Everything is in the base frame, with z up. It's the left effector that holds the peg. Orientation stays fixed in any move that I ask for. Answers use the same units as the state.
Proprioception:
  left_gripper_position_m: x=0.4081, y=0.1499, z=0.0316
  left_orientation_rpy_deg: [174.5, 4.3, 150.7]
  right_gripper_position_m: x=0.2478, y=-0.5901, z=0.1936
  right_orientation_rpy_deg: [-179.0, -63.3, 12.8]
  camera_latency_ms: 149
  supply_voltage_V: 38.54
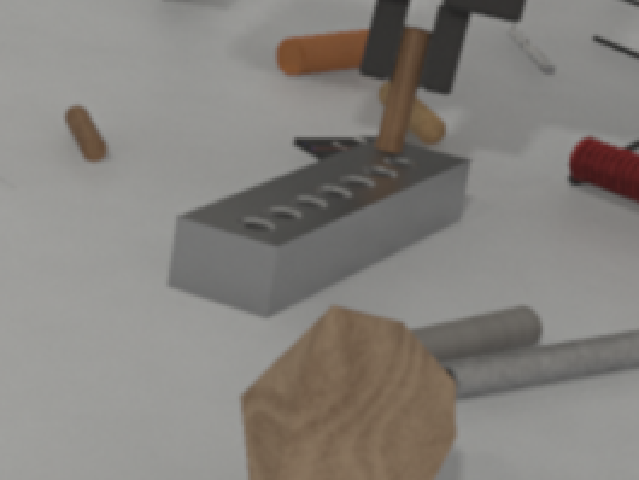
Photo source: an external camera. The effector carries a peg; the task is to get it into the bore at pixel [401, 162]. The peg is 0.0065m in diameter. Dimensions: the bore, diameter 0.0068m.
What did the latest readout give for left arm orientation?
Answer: [174.5, 4.3, 150.7]
